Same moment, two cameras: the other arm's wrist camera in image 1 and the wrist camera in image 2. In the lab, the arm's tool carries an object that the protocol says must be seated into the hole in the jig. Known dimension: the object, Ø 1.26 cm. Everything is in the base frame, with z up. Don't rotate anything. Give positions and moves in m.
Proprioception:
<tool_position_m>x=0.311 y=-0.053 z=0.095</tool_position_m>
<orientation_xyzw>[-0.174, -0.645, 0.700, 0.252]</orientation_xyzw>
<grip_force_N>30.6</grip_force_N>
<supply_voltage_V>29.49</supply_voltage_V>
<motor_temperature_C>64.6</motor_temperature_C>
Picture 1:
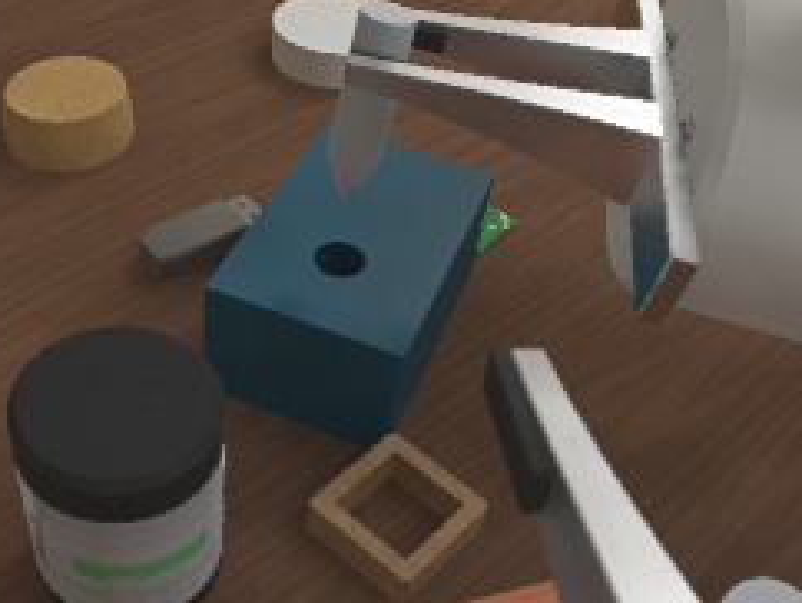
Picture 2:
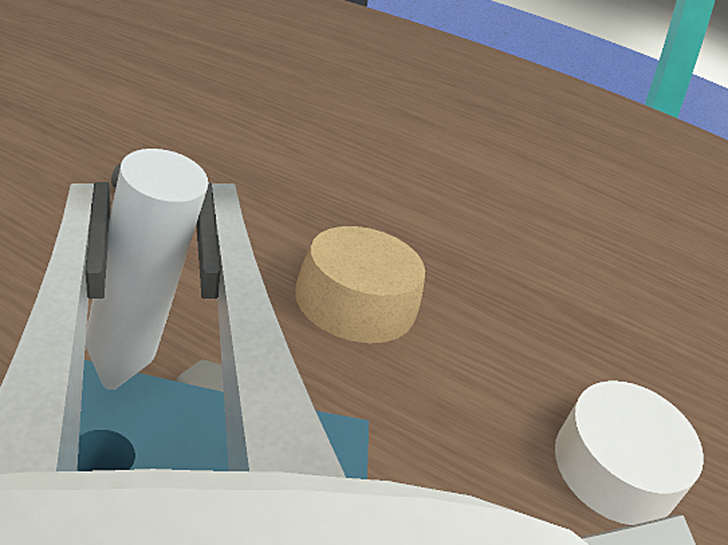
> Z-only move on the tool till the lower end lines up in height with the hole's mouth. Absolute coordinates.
x=0.311 y=-0.053 z=0.075
